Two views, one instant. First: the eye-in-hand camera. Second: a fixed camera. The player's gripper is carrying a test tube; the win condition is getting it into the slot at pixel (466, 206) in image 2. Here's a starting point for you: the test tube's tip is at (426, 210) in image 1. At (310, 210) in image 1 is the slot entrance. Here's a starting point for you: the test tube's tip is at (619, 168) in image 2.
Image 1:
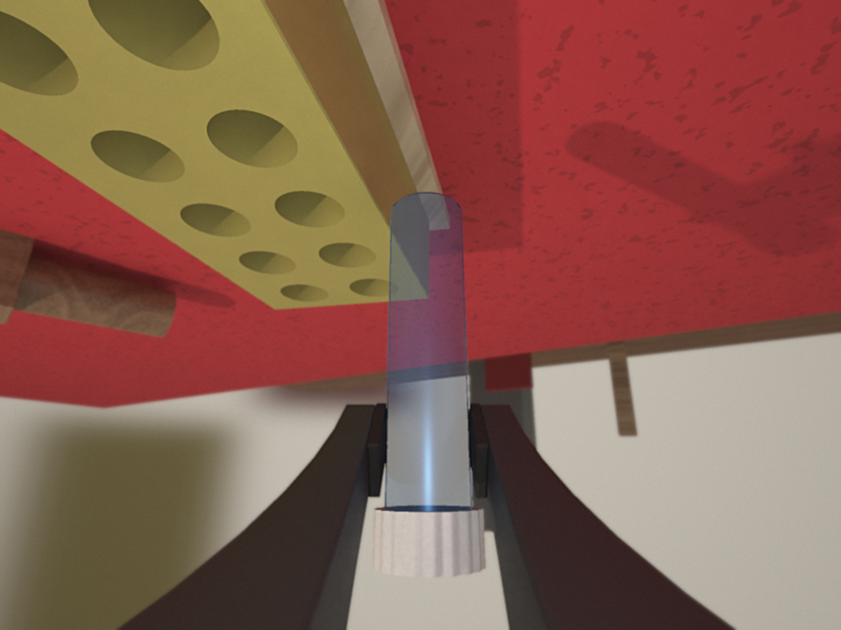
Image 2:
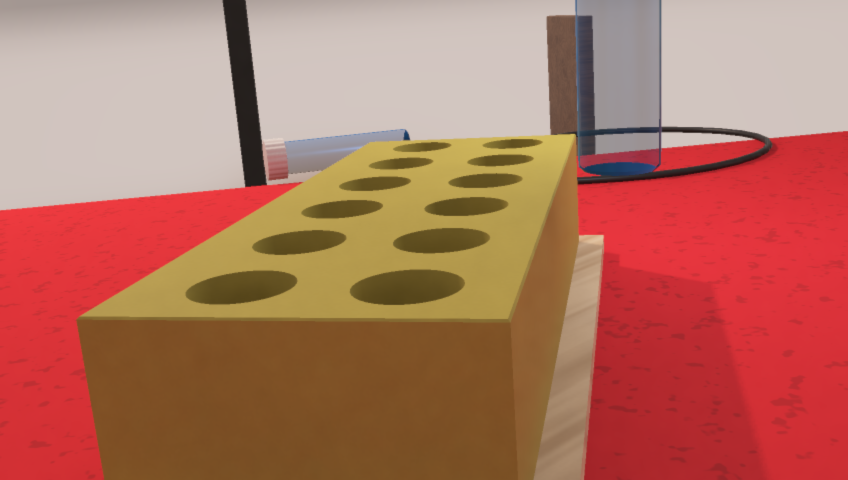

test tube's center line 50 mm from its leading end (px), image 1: (427, 400)
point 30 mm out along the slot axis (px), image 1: (301, 306)
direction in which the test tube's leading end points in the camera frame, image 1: [0.00, -0.95, 0.32]
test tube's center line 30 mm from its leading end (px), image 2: (618, 36)
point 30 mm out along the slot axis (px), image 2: (458, 78)
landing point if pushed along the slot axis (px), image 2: (619, 198)
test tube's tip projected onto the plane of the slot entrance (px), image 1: (426, 187)
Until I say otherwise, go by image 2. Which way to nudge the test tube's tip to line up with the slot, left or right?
left
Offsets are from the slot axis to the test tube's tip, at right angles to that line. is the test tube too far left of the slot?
no
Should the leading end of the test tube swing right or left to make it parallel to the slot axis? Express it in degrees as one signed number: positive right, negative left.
0
